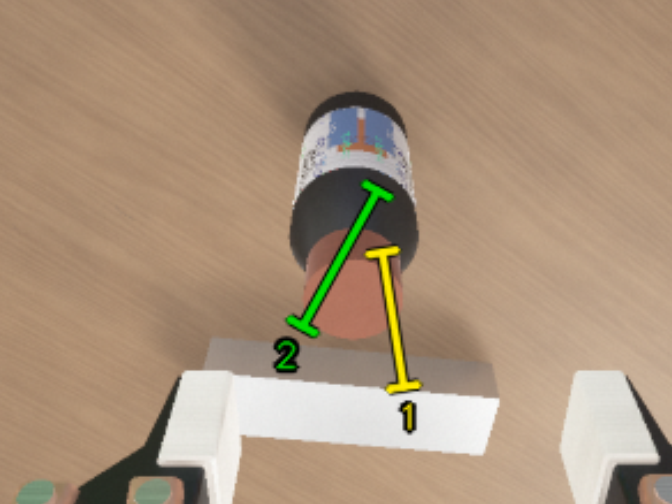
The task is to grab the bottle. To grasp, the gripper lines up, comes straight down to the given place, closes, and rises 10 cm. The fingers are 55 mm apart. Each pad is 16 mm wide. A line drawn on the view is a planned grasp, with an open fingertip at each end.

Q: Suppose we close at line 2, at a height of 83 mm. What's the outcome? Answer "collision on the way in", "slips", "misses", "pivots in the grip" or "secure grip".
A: secure grip
